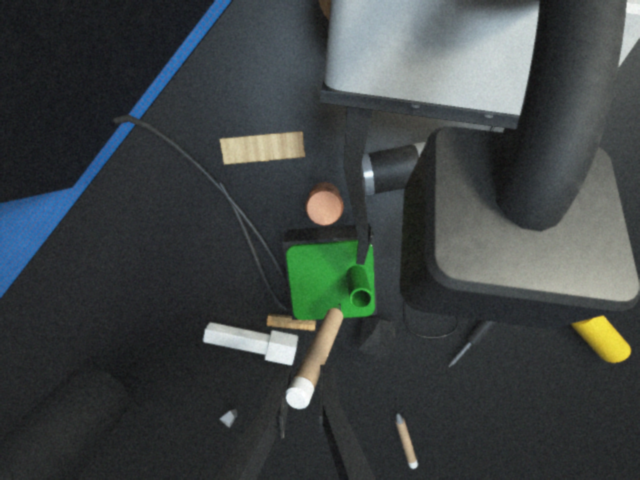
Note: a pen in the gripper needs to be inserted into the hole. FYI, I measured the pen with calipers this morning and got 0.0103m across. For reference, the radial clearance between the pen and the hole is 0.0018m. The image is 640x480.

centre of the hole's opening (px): (361, 298)
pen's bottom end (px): (339, 304)
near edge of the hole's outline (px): (360, 290)
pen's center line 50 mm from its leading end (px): (319, 349)
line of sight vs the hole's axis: 27.8°
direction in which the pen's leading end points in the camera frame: [0.25, -0.31, 0.91]
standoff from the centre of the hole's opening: 22.7 mm
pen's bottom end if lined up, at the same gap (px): (364, 315)
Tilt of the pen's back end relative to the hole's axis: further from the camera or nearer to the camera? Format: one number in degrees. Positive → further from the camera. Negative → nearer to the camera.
-2.8
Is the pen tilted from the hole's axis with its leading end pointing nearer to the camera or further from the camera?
further
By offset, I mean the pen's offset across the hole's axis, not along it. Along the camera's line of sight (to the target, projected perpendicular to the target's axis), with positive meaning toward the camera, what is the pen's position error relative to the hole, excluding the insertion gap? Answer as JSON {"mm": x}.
{"mm": 10.3}
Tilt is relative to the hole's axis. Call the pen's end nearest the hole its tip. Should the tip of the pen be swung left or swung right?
It should be swung left.
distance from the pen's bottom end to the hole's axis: 17.9 mm
